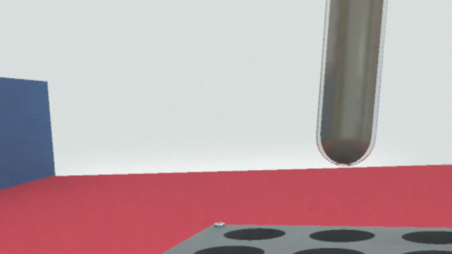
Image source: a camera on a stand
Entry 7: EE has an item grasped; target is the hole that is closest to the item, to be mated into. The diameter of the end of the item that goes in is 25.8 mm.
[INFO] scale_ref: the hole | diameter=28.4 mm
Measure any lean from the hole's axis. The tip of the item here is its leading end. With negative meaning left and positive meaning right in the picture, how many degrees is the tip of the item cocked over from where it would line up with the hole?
-5°
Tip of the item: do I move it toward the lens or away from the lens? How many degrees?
Away from the lens, 2°
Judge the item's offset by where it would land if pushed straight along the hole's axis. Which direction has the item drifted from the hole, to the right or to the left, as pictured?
It has drifted to the right.
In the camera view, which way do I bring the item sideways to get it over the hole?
To the left
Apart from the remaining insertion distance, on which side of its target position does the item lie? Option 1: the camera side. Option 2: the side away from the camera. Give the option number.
2
